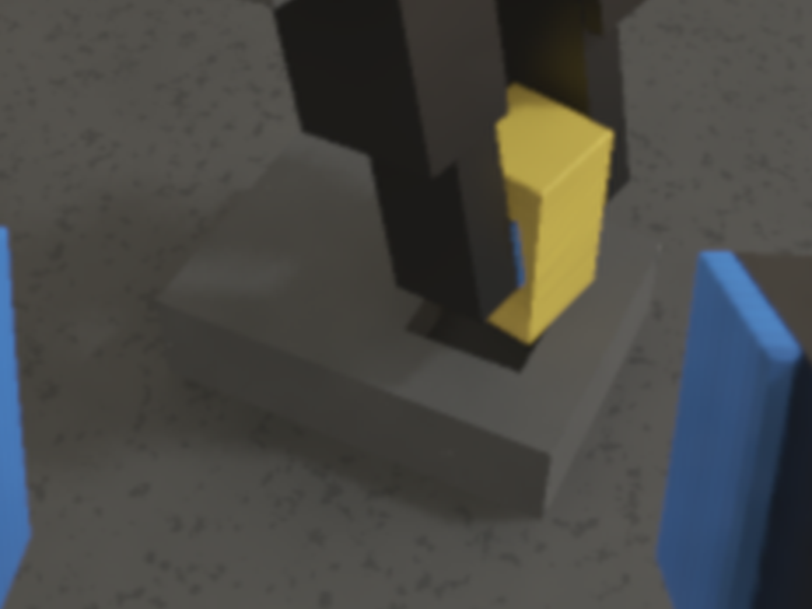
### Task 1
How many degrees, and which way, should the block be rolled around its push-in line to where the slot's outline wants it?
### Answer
13.2° counterclockwise.
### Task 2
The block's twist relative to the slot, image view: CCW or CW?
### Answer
CW
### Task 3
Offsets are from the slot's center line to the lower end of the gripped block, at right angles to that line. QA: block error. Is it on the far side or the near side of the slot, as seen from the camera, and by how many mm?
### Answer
Far side, 6.4 mm
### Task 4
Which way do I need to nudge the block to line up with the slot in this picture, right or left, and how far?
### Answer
Left, 5.8 mm
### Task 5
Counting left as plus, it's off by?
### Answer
-5.8 mm
